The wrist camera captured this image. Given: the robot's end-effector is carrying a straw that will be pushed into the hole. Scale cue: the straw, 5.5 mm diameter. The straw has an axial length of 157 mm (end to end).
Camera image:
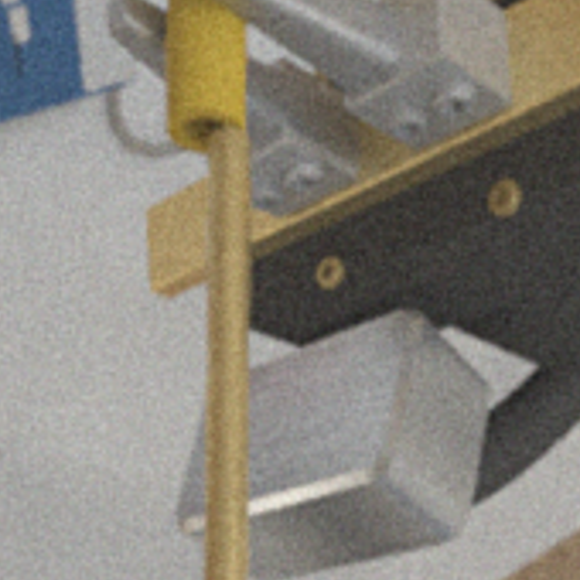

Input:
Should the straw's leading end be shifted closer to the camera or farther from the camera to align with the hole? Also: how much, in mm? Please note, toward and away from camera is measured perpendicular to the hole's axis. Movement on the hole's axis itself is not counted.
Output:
farther, 0.4 mm

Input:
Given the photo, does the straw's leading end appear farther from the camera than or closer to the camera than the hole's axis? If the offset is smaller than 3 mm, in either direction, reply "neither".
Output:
neither

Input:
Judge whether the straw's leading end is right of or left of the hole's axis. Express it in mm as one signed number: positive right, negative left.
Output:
3.1
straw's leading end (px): [229, 141]
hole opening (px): [205, 132]
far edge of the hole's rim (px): [205, 147]
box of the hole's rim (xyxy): [181, 117, 229, 147]
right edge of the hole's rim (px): [230, 134]
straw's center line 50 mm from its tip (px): [226, 517]
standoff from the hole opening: 1.2 mm
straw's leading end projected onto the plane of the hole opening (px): [229, 132]
